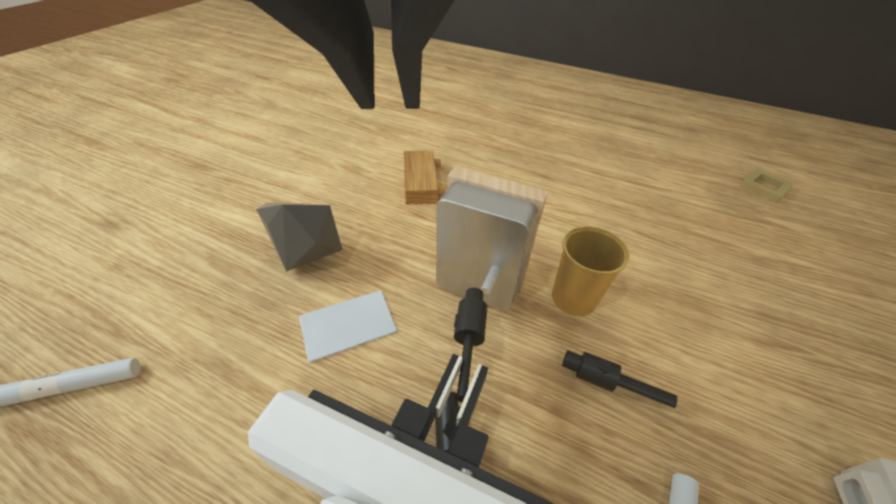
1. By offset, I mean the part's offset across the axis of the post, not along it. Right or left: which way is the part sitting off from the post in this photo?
left

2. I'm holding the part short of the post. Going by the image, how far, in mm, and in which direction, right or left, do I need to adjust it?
5.6 mm, right

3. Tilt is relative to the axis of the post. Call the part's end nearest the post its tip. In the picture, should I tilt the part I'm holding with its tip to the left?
No
